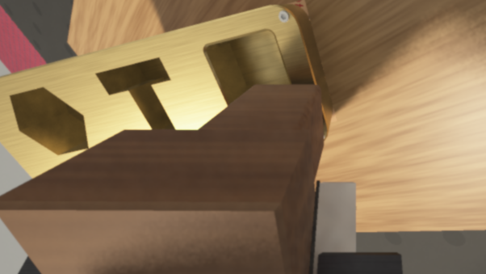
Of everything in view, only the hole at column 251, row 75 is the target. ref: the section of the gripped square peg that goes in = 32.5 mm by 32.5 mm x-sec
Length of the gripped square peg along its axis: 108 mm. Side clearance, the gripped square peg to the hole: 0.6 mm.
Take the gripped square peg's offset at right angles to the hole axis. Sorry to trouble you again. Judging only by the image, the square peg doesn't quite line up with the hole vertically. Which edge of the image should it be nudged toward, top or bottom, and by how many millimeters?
Top, 18.9 mm
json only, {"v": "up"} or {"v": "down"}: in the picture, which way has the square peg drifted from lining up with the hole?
{"v": "down"}
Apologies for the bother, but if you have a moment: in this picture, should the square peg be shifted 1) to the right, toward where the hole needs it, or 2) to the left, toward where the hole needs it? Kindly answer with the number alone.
2
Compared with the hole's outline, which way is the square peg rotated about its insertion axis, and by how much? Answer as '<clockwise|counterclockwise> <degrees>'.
clockwise 12.4
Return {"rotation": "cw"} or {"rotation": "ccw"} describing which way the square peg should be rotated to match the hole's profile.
{"rotation": "ccw"}
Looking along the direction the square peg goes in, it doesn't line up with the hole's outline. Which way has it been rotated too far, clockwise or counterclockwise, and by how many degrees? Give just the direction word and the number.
clockwise 12.4
